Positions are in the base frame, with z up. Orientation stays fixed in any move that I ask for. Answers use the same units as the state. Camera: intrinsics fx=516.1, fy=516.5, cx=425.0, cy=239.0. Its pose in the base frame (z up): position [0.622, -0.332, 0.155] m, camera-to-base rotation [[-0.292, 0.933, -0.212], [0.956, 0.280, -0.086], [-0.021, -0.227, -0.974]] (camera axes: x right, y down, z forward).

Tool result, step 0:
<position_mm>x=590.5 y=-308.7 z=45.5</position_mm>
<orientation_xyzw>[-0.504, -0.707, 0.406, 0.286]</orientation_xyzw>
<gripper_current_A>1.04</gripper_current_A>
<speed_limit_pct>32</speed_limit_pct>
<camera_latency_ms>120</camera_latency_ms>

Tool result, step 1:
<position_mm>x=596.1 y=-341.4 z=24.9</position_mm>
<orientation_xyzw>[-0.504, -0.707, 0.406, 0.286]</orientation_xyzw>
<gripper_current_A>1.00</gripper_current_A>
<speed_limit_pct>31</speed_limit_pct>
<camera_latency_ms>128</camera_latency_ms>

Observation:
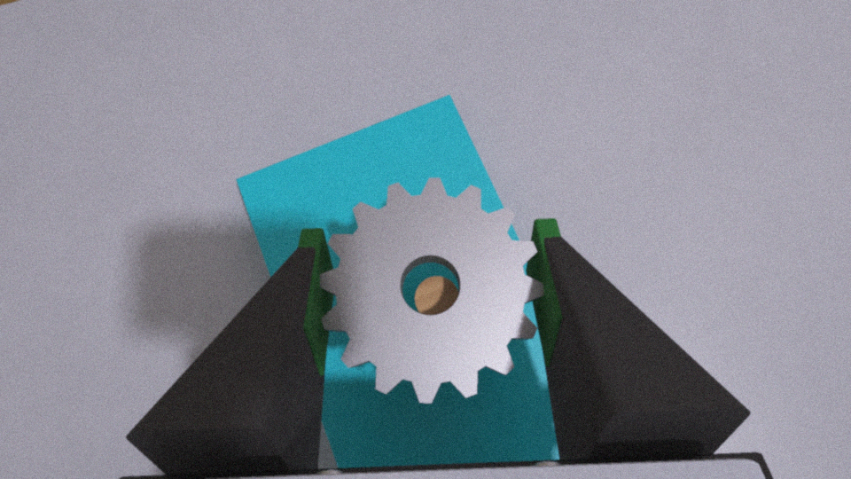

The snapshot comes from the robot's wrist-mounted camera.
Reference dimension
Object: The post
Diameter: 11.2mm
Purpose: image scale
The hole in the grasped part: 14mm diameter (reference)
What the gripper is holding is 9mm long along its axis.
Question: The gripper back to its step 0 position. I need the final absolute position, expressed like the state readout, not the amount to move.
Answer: x=590.5 y=-308.7 z=45.5
